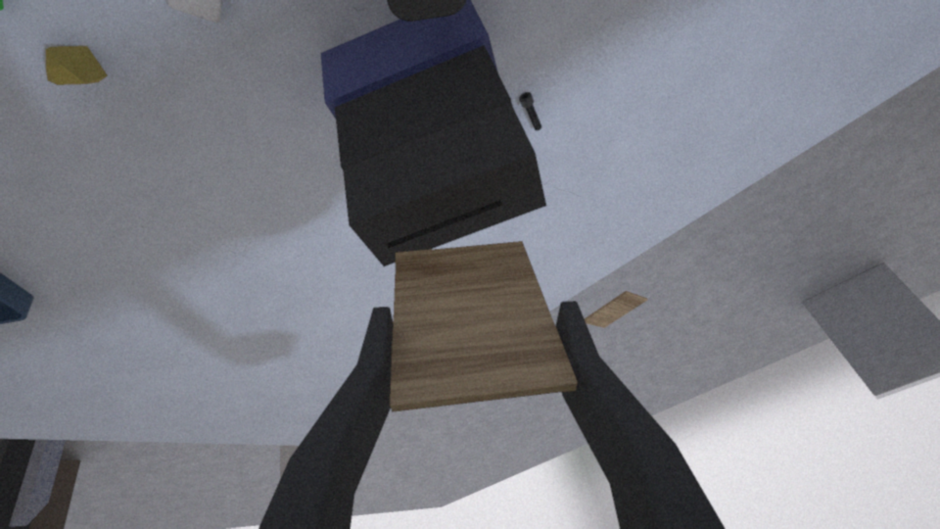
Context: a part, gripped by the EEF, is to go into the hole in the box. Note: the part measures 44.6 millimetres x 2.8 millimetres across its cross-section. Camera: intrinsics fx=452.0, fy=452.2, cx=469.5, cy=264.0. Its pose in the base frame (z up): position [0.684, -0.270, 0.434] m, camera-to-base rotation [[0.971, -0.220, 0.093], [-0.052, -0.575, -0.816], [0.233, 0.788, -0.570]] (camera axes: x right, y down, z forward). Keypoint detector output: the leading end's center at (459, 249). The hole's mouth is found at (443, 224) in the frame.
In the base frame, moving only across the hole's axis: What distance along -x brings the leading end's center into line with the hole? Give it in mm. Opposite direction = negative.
3.3
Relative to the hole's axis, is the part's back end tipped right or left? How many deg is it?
left, 4°
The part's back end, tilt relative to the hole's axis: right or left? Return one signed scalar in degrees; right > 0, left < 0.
-4
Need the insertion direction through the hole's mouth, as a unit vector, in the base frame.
[0.00, 0.00, -1.00]
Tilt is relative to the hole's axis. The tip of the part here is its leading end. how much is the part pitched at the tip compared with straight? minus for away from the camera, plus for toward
-19°
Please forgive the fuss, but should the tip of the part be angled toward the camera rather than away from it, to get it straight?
Yes
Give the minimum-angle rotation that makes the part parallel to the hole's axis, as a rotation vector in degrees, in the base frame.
[19, 5, 0]
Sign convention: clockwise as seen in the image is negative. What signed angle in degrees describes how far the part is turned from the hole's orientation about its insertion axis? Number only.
-17
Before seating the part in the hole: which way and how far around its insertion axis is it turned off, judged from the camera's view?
clockwise 17°
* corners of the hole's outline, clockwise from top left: (385, 243), (500, 199), (502, 205), (388, 248)
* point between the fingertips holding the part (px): (475, 327)
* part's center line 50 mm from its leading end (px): (477, 353)
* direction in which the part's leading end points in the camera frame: [-0.11, -0.57, 0.81]
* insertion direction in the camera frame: [-0.23, -0.79, 0.57]
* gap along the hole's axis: 11.5 mm
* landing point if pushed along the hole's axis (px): (452, 225)
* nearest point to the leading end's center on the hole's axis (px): (450, 248)
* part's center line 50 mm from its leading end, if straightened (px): (497, 382)
